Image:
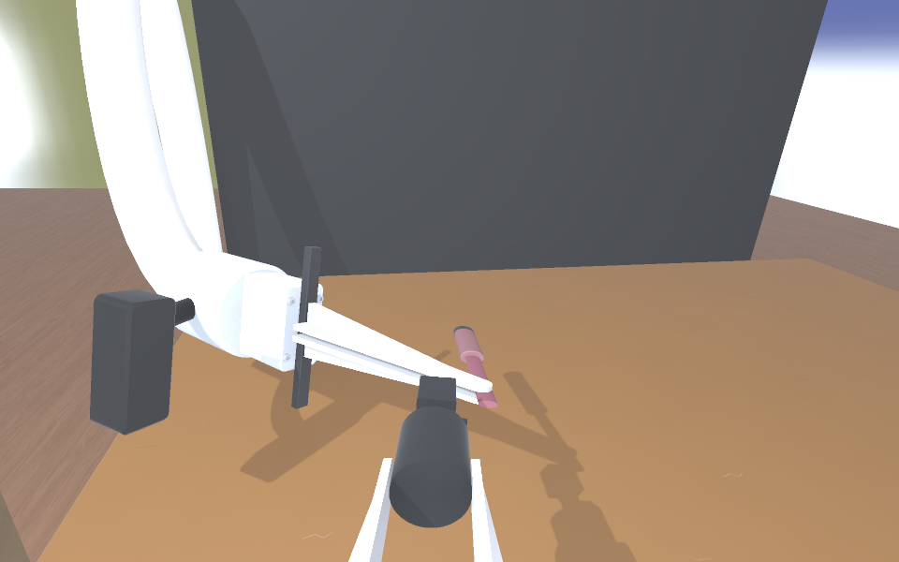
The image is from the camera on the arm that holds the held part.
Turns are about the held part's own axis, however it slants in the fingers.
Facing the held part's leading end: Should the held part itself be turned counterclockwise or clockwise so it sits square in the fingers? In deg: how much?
Clockwise, 4°
